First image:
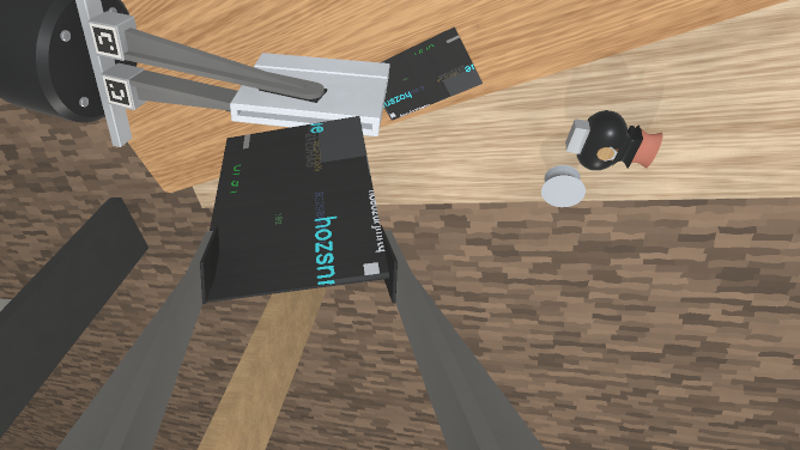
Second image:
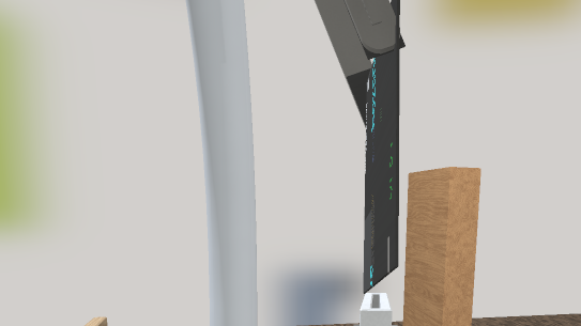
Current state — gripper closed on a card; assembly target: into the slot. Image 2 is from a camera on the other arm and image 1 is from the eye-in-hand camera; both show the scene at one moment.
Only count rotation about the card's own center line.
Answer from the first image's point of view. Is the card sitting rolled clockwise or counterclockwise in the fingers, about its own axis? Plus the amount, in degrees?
11° counterclockwise
